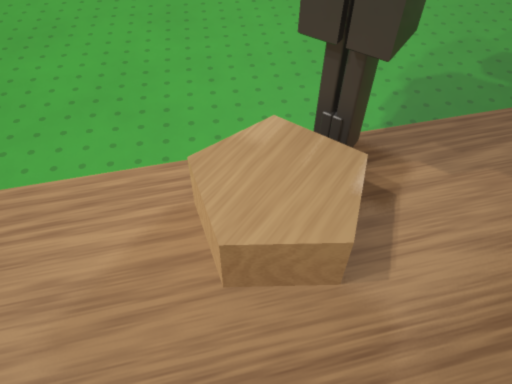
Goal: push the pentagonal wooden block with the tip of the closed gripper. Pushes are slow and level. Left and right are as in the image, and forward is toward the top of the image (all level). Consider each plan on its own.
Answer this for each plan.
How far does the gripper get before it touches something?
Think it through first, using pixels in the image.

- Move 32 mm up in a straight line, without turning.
Path of the gripper's tip: [334, 143] to [344, 93]
Height above the table: 9 mm to 42 mm
Nothing is in the way.
Answer: All the way

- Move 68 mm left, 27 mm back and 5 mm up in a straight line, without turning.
Path of the gripper's tip: [334, 143] to [205, 172]
Height above the table: 9 mm to 14 mm
After 13 mm, a finger hits the pentagonal wooden block at [314, 132].
Answer: About 13 mm

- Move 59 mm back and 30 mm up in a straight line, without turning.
Path of the gripper's tip: [334, 143] to [366, 186]
Height above the table: 9 mm to 39 mm
After 16 mm, a finger hits the pentagonal wooden block at [344, 145].
Answer: About 16 mm

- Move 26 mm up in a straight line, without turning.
Path of the gripper's tip: [334, 143] to [342, 103]
Height above the table: 9 mm to 36 mm
Nothing is in the way.
Answer: All the way

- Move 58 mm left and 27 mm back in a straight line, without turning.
Path of the gripper's tip: [334, 143] to [226, 178]
Height above the table: 9 mm to 9 mm
After 13 mm, a finger hits the pentagonal wooden block at [315, 132].
Answer: About 13 mm
